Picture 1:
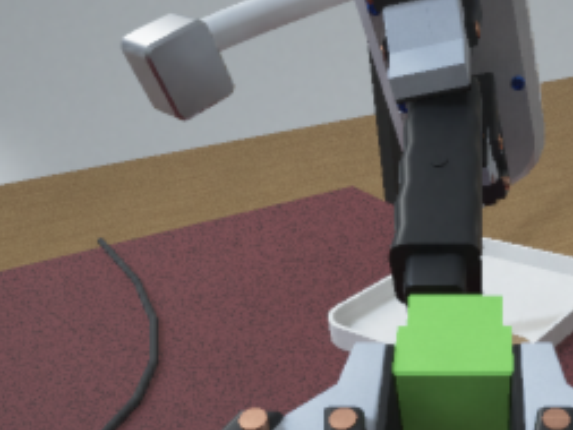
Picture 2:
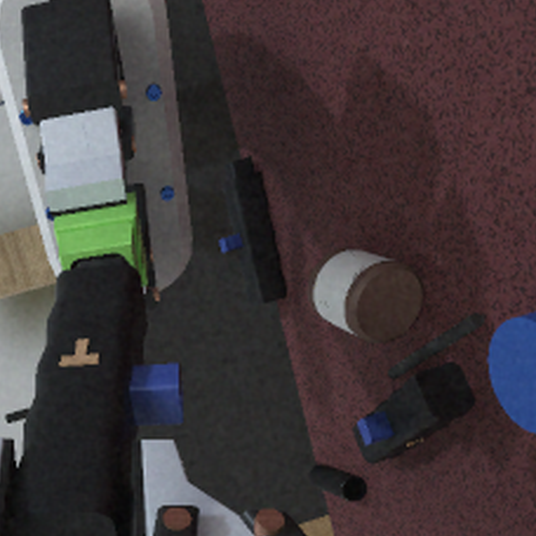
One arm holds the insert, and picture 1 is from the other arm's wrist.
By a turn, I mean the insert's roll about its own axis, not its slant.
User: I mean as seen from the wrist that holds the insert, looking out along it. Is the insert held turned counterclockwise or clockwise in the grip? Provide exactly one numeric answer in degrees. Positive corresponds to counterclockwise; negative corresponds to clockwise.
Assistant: 10
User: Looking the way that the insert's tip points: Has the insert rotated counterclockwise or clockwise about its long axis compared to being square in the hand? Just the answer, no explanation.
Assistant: Counterclockwise
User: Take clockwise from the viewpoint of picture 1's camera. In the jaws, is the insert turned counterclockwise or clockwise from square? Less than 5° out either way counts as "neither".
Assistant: Clockwise
